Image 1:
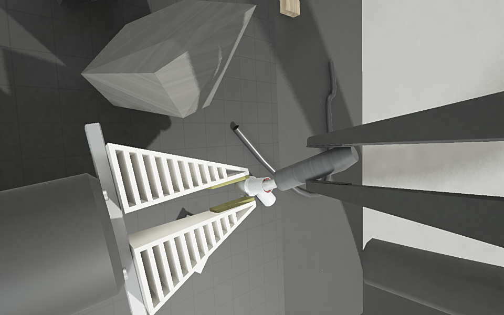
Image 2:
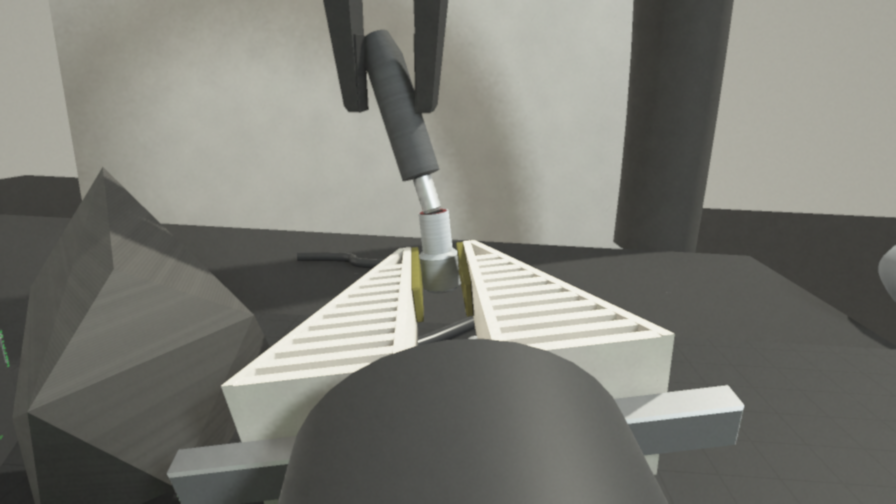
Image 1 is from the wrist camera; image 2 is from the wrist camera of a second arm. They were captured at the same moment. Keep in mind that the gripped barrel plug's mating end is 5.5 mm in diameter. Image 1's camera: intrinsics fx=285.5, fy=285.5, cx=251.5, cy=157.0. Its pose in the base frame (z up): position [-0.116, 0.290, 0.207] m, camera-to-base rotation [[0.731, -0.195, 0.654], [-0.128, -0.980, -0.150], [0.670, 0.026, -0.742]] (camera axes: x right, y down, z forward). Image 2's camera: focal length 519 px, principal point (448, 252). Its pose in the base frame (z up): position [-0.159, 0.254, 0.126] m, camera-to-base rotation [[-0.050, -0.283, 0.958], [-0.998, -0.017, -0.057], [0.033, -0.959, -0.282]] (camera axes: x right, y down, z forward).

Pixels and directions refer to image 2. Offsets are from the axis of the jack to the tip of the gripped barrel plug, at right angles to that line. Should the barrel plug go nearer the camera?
No
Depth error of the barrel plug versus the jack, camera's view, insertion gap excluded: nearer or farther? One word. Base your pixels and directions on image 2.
nearer
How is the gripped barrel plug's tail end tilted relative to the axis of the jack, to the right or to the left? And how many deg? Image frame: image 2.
Left, 11.5°
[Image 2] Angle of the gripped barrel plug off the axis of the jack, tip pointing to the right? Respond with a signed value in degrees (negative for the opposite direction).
+11.5
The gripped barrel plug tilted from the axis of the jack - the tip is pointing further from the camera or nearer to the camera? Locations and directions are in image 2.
Nearer
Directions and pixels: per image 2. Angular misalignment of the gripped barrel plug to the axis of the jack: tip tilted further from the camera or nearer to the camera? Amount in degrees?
Nearer, 12.9°
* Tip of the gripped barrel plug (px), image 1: (264, 186)
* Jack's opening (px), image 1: (267, 185)
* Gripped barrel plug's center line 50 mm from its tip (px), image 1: (349, 155)
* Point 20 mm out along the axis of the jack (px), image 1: (295, 183)
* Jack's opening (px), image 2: (433, 211)
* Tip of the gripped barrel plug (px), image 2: (432, 211)
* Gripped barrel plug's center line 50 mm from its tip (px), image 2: (378, 43)
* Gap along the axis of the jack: 1 mm
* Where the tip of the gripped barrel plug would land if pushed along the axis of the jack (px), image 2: (433, 214)
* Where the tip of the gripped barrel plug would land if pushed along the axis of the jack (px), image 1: (263, 186)
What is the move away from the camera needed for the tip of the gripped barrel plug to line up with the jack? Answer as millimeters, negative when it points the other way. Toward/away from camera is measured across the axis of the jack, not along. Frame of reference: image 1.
+3
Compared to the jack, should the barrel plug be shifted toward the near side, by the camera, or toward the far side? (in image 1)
Toward the far side, 3 mm.
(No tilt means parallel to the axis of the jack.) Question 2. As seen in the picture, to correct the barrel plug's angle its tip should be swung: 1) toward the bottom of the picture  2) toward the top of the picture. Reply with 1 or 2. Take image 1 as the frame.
2
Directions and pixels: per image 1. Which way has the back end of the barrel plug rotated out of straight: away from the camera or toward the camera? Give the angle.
Away from the camera, 10.0°
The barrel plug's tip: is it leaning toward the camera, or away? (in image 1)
toward
